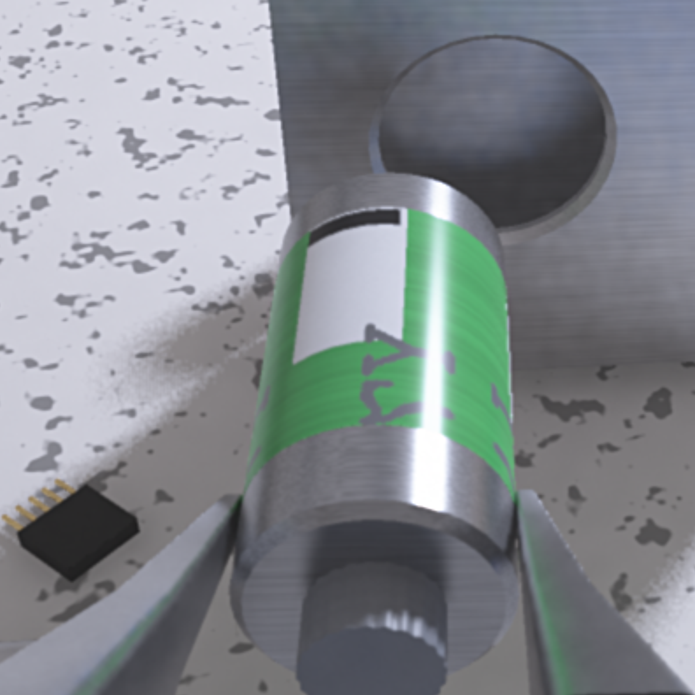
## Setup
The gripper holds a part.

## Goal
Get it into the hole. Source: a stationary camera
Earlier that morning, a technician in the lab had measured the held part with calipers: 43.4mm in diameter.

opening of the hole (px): (494, 146)
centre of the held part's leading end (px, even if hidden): (394, 260)
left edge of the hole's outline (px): (379, 155)
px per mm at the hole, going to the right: 4.7
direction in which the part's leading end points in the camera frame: [-0.08, -0.65, 0.76]
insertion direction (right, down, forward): [-0.14, -0.65, 0.75]
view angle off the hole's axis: 33.0 degrees
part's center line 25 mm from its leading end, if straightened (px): (397, 342)
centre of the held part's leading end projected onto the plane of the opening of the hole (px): (389, 157)
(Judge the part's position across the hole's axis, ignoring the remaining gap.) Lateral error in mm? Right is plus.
-22.6 mm
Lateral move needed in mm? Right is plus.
22.6 mm
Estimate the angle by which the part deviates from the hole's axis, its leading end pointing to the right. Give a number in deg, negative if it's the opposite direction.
3.3
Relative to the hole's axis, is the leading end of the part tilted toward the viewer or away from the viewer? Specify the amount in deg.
away, 0.6 degrees
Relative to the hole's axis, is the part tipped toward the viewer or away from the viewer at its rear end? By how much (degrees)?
toward, 0.6 degrees
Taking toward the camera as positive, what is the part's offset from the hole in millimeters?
-0.9 mm
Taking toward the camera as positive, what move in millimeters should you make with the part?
0.9 mm
